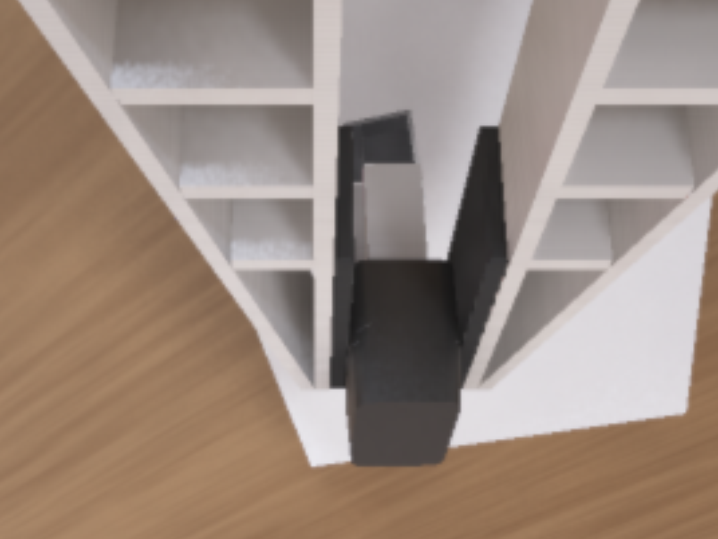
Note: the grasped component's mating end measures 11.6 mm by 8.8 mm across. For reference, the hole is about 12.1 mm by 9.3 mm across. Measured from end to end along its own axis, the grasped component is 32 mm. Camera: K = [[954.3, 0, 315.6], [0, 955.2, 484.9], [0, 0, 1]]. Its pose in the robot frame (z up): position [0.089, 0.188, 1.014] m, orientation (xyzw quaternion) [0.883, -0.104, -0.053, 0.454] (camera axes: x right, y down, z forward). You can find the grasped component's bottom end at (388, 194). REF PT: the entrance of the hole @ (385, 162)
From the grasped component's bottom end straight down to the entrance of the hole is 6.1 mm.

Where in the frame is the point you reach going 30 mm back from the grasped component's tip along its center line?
(401, 418)

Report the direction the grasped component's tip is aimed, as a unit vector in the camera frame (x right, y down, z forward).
[-0.02, -0.93, 0.36]

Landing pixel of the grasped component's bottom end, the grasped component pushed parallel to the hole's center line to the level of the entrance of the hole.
(386, 163)

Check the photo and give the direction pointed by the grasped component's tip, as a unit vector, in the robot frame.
[0.04, 0.24, -0.97]

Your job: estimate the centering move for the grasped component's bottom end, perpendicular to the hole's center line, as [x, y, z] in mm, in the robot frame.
[0.0, 0.2, 0.0]

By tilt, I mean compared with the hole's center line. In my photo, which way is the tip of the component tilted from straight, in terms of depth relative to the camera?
Toward the camera

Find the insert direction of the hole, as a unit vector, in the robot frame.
[0.00, 0.00, -1.00]

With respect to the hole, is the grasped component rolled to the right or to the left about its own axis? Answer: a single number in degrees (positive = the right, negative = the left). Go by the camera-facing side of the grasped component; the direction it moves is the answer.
+13.4

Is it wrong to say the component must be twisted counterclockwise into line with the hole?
No
